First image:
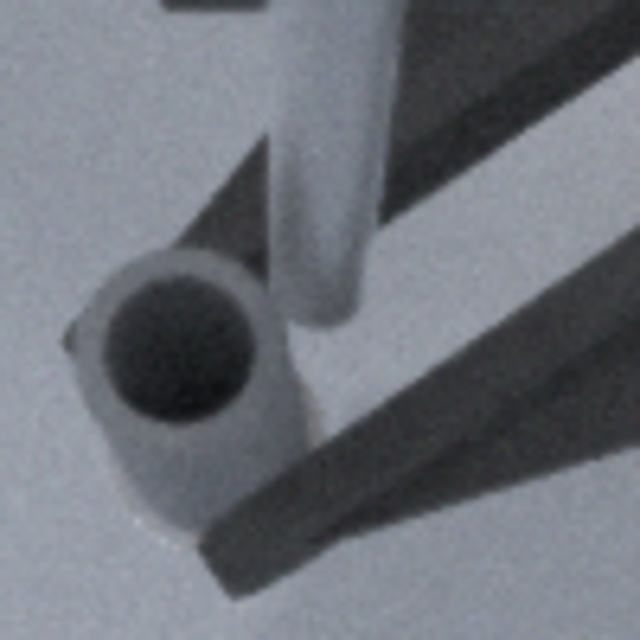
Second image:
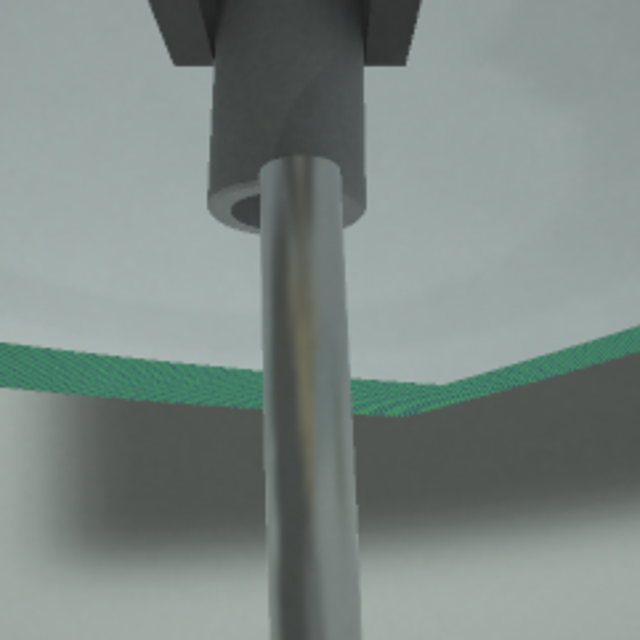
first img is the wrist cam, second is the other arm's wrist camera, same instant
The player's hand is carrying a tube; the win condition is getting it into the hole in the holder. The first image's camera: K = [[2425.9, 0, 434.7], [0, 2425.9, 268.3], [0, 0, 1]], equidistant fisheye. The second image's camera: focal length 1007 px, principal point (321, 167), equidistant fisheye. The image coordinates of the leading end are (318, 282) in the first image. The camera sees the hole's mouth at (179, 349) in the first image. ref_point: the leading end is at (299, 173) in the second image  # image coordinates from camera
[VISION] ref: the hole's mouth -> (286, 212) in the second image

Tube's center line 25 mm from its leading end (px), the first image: (325, 170)
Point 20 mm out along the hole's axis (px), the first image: (148, 269)
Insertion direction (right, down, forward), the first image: [0.00, 0.30, 0.96]
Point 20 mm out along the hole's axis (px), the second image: (284, 408)
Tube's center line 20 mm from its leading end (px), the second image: (307, 389)
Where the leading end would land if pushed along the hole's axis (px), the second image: (299, 169)
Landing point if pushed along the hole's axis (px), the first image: (318, 284)
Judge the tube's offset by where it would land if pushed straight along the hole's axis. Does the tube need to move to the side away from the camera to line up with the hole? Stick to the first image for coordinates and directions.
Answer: No
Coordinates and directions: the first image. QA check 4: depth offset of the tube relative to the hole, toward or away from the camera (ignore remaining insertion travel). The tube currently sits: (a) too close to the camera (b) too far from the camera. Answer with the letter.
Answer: b
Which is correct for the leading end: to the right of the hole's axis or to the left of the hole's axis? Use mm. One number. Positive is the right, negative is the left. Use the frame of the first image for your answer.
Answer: 11.2
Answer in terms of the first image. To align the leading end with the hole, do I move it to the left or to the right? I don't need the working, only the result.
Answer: Left
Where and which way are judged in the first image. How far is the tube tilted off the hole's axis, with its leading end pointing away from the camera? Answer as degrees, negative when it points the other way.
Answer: 1
